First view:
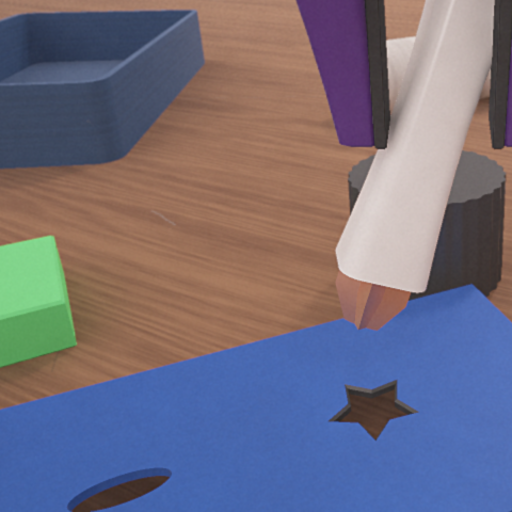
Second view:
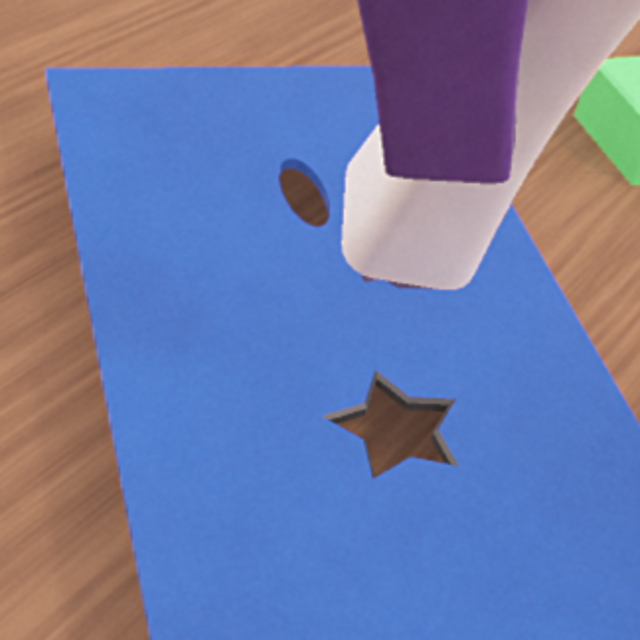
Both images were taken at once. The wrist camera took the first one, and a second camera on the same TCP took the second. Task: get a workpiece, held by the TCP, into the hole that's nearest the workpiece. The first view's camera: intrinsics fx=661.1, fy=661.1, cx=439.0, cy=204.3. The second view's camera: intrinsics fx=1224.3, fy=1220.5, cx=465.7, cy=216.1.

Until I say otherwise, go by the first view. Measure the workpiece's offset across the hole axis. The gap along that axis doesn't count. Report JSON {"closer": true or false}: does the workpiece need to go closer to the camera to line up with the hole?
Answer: {"closer": false}
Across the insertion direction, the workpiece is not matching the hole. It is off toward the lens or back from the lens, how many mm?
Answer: Toward the lens, 5 mm.
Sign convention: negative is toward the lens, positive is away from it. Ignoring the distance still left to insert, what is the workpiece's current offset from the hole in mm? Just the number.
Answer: -5
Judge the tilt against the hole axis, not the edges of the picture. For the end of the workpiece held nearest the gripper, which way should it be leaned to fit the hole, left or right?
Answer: left
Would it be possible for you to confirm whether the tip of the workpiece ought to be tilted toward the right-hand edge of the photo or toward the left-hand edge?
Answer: It ought to be tilted toward the right-hand edge.
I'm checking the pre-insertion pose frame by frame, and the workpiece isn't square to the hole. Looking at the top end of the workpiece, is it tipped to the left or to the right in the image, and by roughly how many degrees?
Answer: To the right, about 20.0°
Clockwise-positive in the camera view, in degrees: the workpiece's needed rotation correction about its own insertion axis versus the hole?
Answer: -14.7°
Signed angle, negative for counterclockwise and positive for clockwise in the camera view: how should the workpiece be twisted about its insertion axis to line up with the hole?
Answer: -14.7°
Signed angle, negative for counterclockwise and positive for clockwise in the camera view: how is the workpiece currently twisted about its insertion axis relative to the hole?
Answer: 14.7°
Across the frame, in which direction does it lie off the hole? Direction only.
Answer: left
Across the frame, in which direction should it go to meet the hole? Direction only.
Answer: right
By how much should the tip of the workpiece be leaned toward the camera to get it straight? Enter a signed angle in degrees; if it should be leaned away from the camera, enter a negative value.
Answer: -7.7°
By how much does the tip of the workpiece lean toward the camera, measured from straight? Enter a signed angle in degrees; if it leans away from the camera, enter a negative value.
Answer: 7.7°
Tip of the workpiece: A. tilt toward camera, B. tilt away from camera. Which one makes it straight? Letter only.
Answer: B
